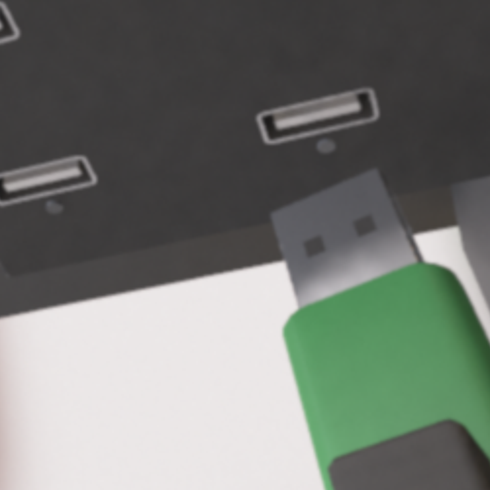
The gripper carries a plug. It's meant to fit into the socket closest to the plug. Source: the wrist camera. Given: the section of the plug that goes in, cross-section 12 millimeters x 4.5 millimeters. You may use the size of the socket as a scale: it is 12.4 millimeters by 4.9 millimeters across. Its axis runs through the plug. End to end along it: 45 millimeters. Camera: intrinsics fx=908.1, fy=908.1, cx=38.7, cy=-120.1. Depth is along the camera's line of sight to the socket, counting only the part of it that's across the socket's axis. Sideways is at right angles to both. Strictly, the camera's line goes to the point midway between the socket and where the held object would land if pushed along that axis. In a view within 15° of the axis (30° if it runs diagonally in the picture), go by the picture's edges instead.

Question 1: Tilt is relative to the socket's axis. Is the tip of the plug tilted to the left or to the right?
The tip is tilted to the left.

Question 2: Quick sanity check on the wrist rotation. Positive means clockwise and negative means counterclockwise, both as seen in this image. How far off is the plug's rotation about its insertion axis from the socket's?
-13°

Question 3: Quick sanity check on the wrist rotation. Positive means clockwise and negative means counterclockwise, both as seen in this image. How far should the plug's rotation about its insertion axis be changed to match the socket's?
13°

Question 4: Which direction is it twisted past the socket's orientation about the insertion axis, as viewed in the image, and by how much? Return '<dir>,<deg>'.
counterclockwise,13

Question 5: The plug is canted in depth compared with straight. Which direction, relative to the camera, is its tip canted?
Away from the camera

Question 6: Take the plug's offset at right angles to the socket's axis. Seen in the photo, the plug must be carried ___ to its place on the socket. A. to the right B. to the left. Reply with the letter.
A

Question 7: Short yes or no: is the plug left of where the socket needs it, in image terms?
Yes

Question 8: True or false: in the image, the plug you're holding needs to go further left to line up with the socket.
False

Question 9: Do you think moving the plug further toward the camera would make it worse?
Yes
